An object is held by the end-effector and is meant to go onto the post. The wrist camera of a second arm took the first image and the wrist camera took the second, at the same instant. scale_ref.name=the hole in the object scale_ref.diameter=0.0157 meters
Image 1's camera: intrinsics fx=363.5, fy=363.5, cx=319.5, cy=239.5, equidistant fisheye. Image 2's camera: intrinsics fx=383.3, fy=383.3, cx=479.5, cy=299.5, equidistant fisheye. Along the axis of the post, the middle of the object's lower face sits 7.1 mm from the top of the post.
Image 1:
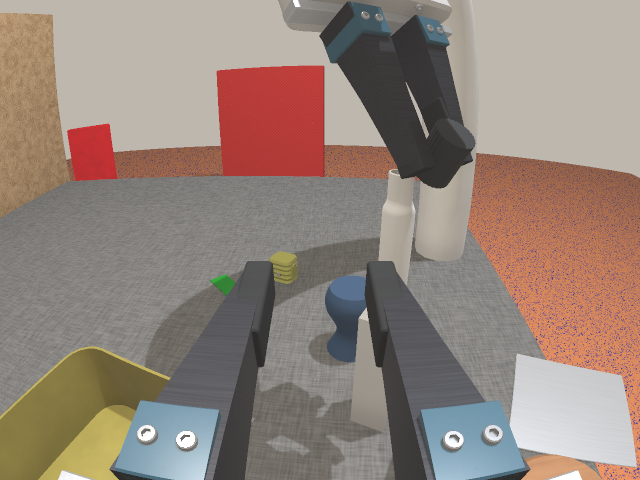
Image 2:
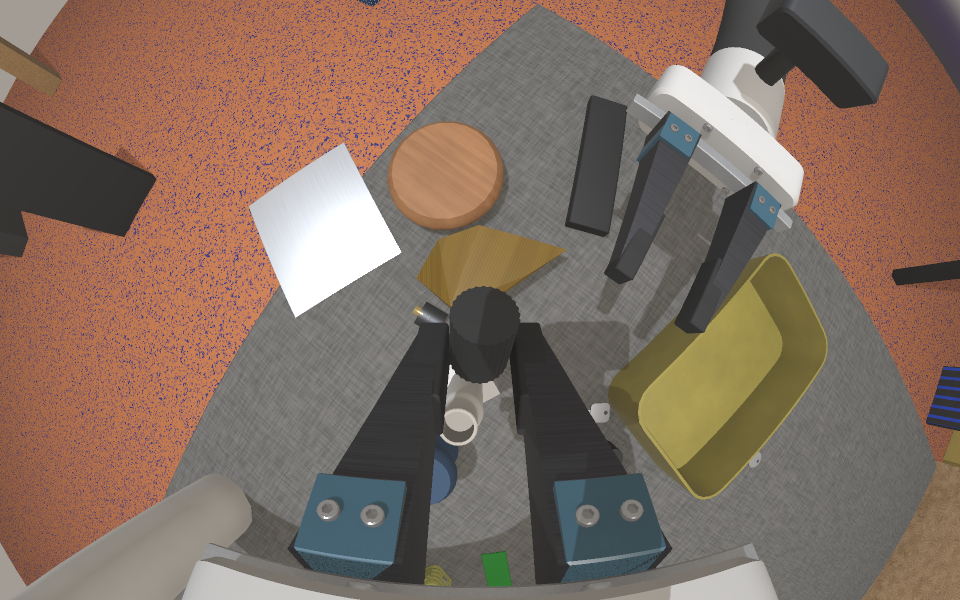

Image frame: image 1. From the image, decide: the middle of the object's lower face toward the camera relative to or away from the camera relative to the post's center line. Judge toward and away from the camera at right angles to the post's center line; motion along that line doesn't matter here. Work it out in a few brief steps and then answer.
Image 1: leading end at x=430, y=172, post at x=401, y=172
Image 2: leading end at x=478, y=356, post at x=457, y=427
Let g be the gap along the axis, d the offset away from image 1's camera, and s the offset to the right in image 1
s ≈ 15.0 mm
In image 1 it looks 0.9 mm out along the axis: 0.97 g + 0.25 d - 0.01 s = 0.9
In image 2 it looks -24.7 mm out along the axis: 0.29 g + 0.77 d - 0.57 s = -24.7
Solving: g = 7.2 mm, d = -23.7 mm
Answer: toward
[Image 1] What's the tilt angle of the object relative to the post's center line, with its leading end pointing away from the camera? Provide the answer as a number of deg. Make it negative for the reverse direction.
26
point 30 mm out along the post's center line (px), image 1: x=405, y=118
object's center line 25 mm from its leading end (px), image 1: x=454, y=134
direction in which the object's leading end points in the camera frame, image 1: [-0.23, 0.54, 0.81]
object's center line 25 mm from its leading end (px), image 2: x=484, y=316
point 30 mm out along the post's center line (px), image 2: x=451, y=455
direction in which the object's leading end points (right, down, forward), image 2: [-0.08, 0.58, 0.81]
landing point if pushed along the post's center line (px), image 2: x=478, y=354
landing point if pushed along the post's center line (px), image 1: x=429, y=187
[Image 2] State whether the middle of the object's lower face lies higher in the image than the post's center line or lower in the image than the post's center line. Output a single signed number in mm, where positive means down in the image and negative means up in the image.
-26.9
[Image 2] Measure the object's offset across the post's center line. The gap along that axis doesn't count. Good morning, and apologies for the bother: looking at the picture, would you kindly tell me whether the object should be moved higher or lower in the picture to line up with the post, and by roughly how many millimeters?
Lower, by 26.9 mm
